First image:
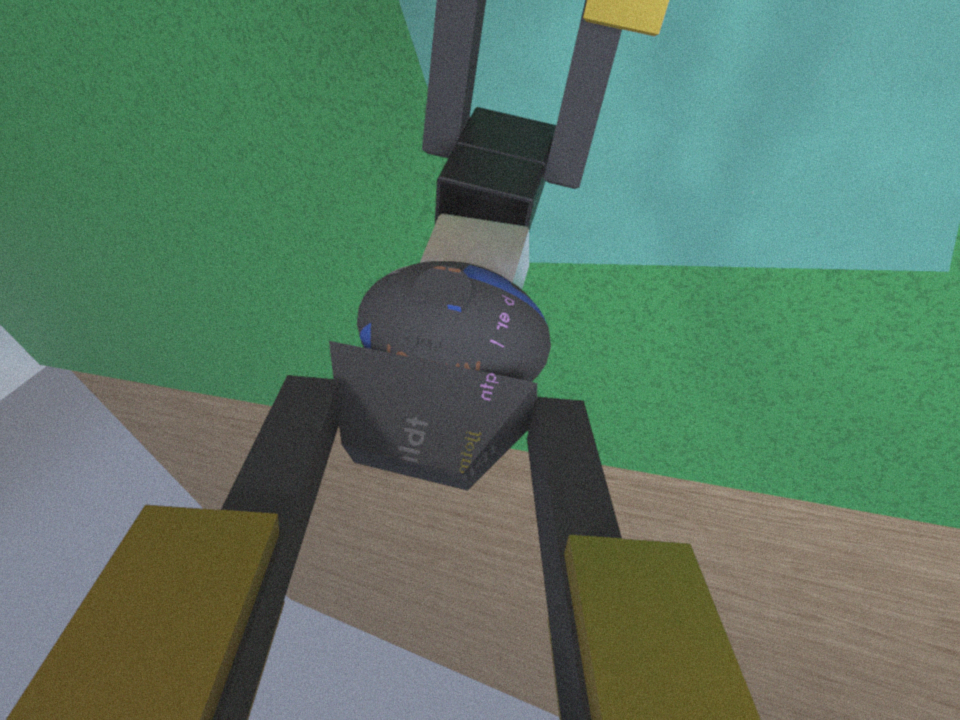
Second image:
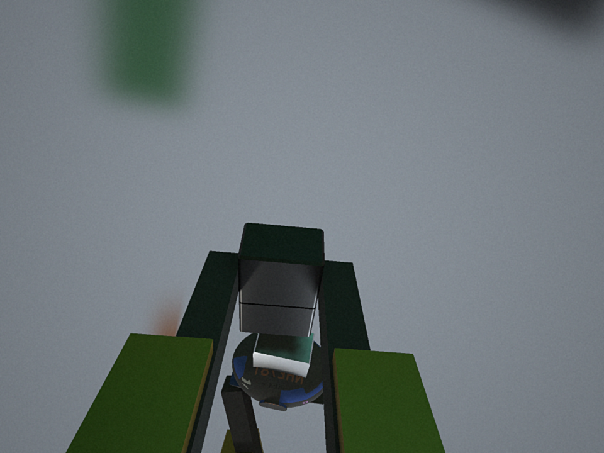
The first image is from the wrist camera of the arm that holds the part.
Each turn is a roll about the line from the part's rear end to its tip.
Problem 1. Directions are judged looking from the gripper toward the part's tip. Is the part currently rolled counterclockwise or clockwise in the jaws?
counterclockwise
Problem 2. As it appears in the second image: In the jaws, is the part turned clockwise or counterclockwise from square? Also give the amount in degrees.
clockwise, 10°
